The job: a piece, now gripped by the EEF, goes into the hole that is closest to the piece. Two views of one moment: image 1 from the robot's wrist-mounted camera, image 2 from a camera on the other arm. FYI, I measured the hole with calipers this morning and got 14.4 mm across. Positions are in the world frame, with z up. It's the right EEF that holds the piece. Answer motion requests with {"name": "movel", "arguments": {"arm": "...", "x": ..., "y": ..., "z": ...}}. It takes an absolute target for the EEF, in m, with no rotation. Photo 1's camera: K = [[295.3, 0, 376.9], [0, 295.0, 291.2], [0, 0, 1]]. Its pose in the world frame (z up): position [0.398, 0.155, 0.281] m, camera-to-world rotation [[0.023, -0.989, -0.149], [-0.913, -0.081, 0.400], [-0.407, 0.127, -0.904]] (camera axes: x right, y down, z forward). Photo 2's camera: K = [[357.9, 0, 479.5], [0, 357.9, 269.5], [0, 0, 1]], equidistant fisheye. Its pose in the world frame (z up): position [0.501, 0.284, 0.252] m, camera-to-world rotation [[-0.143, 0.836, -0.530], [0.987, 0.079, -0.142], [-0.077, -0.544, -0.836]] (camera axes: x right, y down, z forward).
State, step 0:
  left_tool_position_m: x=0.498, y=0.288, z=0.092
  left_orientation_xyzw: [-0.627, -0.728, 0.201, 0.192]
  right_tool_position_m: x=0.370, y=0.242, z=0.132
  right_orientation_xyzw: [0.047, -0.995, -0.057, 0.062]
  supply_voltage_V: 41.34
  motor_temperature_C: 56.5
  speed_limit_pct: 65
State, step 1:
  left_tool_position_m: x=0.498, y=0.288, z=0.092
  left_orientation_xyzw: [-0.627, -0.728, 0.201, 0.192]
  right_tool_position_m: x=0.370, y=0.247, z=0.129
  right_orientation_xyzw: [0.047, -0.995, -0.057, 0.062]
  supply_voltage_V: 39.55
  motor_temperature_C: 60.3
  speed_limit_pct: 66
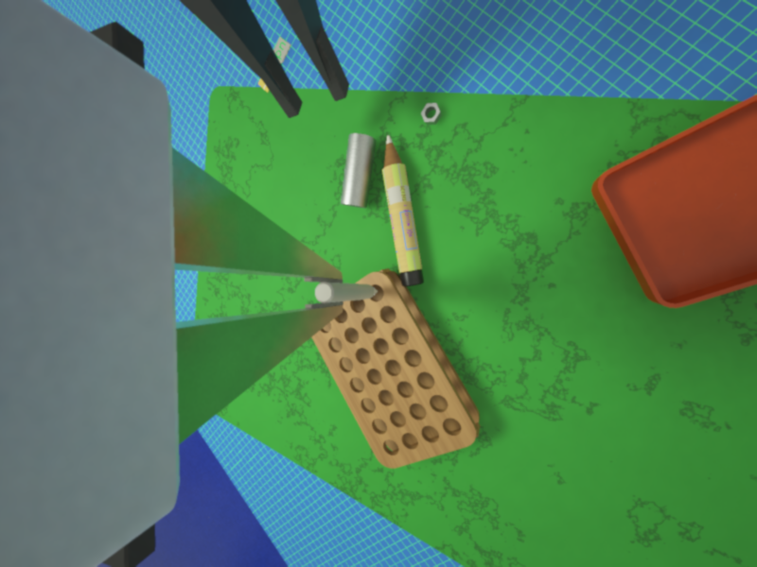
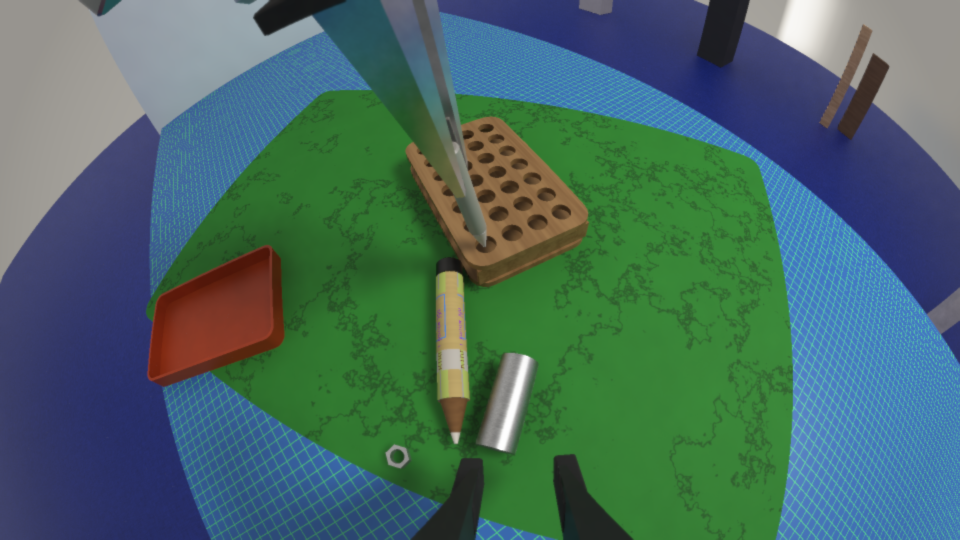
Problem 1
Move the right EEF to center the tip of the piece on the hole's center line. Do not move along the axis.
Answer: {"name": "movel", "arguments": {"arm": "right", "x": 0.368, "y": 0.248, "z": 0.129}}
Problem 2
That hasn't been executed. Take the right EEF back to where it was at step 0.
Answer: {"name": "movel", "arguments": {"arm": "right", "x": 0.370, "y": 0.242, "z": 0.132}}
